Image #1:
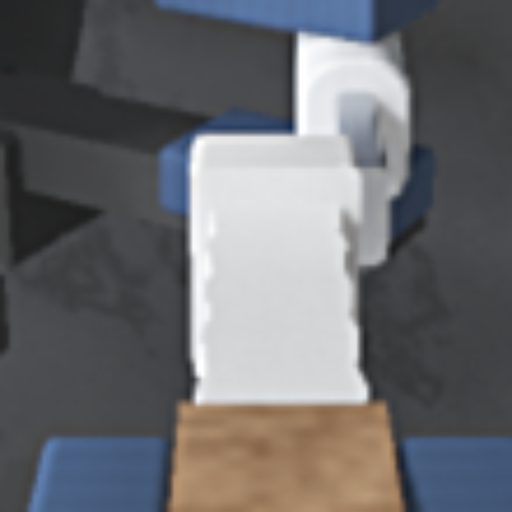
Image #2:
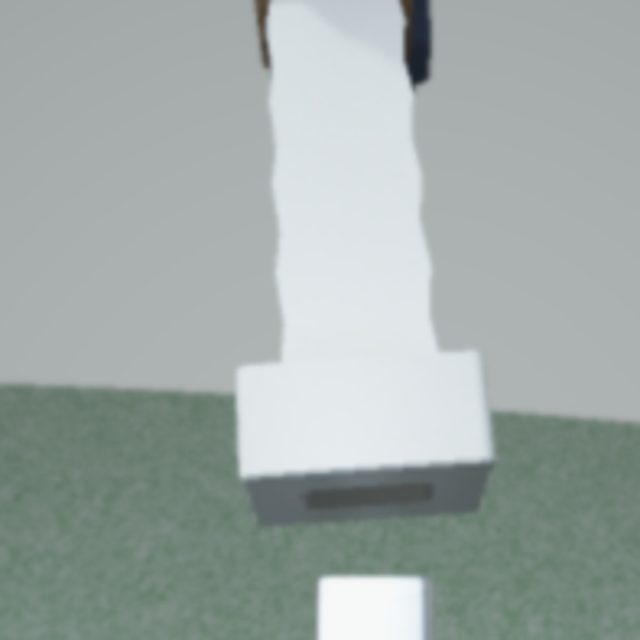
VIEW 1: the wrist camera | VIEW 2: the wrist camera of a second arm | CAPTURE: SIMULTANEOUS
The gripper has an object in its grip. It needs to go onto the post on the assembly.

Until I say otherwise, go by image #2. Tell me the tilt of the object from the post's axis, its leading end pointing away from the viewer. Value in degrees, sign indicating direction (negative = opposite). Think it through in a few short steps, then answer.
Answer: Leading end at (368, 496)
50 mm back along its center line: (335, 29)
If it were straight, that would be at (369, 23)
The difference has a component of 5.0 px away from the viewer
At about 6.03 px/mm, that's 5.0 / 6.03 = 0.8 mm
Its rear end leans asin(0.8 / 50) = 1° that way, so its leading end points toward the viewer
Answer: -1

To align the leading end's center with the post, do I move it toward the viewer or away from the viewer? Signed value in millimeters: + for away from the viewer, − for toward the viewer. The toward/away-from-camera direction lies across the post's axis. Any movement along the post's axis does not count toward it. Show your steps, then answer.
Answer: Image #2: leading end at (368, 496), post at (373, 585)
Image #1: leading end at (274, 237), post at (363, 216)
Let g be the gap along the axis, d the offset away from image #2's camera, and s the offset to the right in image #2
s ≈ -0.4 mm
In image #2 it looks 7.5 mm out along the axis: 0.98 g - 0.21 d = 7.5
In image #1 it looks -8.5 mm across the axis (right is positive): 0.99 d - 0.11 s = -8.5
Solving: g = 5.8 mm, d = -8.6 mm
Answer: 8.6
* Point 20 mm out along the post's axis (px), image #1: (372, 310)
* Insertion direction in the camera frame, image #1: [0.01, -0.32, 0.95]
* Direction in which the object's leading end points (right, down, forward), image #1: [-0.01, -0.25, 0.97]
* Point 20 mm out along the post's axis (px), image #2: (373, 378)
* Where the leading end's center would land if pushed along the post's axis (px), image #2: (368, 564)
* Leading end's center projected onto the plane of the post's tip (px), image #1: (274, 212)
